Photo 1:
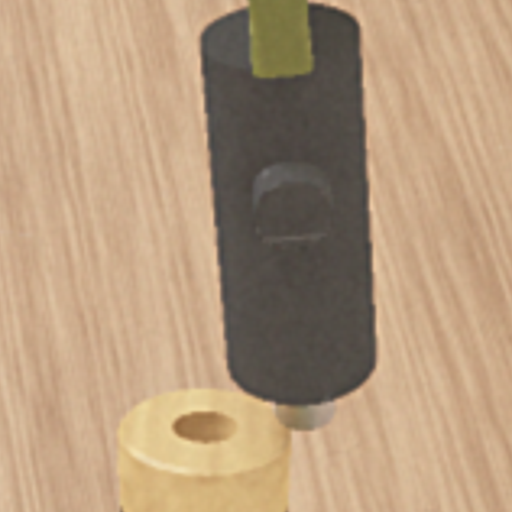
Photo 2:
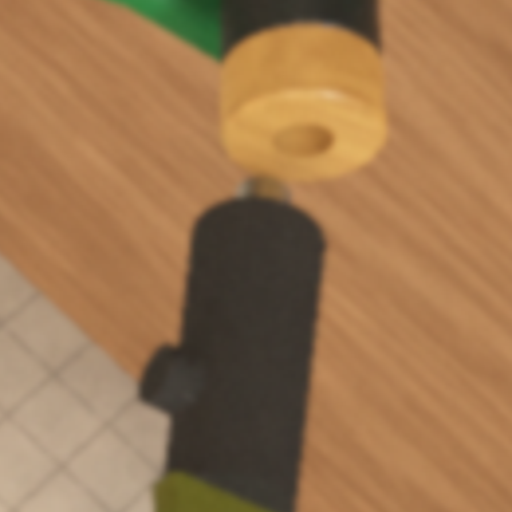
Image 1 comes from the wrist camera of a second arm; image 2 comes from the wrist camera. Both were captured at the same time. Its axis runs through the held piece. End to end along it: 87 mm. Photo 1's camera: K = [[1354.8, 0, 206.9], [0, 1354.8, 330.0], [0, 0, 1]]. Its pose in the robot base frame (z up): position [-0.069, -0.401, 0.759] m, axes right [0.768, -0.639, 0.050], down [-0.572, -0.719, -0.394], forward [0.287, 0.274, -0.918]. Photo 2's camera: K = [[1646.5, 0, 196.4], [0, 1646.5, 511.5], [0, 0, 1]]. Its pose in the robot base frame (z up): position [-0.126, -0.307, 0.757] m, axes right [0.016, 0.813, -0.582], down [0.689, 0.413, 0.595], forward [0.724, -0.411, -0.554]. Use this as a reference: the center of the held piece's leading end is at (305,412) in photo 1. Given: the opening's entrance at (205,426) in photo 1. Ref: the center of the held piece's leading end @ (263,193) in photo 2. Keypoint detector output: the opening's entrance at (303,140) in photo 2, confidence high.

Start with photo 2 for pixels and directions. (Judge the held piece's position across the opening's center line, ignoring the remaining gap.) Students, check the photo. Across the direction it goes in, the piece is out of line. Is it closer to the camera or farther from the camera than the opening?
Farther
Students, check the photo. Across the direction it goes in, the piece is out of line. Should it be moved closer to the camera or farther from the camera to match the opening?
Closer
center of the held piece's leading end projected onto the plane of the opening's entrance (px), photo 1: (305,419)
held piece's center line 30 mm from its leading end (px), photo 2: (234,453)
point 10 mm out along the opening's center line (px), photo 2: (306,237)
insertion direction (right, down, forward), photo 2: [0.00, -0.94, 0.33]
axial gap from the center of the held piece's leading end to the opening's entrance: 0.7 mm
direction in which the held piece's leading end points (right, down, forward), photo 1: [0.10, 0.80, 0.59]
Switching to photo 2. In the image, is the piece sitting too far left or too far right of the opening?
Left
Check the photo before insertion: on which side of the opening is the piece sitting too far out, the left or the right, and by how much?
The left, 3.8 mm
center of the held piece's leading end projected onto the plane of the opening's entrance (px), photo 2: (263,187)
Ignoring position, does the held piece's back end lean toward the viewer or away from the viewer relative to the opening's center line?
toward
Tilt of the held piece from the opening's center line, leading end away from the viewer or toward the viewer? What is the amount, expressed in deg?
away, 12°
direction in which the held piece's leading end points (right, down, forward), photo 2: [0.11, -0.85, 0.51]
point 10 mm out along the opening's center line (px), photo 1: (206,322)
